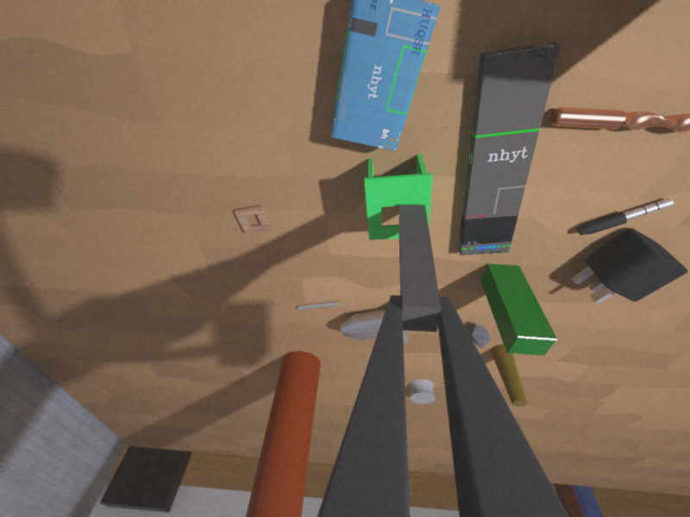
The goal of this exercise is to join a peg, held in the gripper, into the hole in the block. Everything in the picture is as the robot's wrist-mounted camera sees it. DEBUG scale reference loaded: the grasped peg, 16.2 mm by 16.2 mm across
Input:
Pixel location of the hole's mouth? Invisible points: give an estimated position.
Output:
x=394, y=216

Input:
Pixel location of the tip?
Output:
x=411, y=215

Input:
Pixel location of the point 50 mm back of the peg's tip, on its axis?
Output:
x=415, y=263

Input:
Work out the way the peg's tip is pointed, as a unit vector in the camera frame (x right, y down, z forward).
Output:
[0.13, -0.62, 0.77]

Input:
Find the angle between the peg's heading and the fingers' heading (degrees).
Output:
0 degrees

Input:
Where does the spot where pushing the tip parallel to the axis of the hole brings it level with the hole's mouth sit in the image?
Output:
x=411, y=212

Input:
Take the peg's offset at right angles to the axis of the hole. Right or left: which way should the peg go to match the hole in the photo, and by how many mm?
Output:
Left, 11.5 mm

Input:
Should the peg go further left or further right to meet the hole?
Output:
left

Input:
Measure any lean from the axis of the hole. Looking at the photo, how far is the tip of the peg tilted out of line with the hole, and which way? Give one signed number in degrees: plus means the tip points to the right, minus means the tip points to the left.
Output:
3°

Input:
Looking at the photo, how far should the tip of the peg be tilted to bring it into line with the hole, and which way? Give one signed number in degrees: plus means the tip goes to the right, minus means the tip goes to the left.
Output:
-3°

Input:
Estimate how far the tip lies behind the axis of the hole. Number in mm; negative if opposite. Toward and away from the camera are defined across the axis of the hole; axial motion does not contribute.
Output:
-1.1

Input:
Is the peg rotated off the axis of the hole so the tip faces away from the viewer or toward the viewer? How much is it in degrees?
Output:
Away, 3 degrees

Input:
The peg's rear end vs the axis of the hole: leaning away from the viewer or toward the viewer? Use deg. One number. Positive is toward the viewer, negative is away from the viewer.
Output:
3

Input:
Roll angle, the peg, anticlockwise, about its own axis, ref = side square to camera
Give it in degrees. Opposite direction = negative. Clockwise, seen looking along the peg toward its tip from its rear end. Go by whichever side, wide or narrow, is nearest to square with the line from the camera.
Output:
-8
